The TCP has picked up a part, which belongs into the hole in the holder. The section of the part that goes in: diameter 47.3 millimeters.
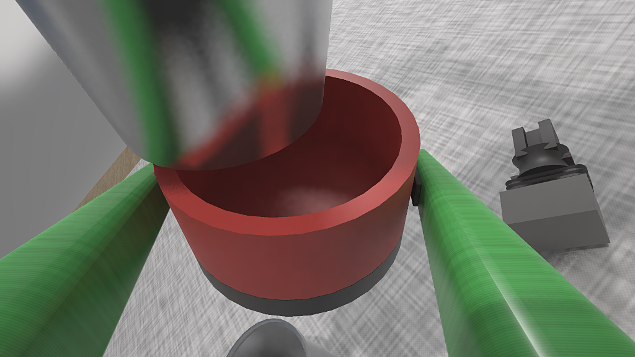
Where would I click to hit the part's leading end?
[224, 102]
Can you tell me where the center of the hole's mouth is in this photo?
[287, 129]
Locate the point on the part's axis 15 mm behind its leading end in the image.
[208, 42]
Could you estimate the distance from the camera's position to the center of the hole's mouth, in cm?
8.4 cm
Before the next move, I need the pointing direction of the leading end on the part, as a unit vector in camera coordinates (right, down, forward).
[0.04, 0.71, 0.70]
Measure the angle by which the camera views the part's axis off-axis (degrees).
59
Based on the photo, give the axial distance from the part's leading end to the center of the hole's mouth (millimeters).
2.7
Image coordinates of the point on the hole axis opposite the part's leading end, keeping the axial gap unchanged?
[286, 120]
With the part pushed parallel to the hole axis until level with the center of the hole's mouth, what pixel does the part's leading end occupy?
[227, 112]
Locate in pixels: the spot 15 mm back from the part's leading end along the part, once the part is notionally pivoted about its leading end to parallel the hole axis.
[208, 42]
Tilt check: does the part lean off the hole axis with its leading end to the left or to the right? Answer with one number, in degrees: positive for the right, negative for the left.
0
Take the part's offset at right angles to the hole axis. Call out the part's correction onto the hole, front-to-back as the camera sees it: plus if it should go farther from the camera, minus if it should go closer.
-11.3 mm
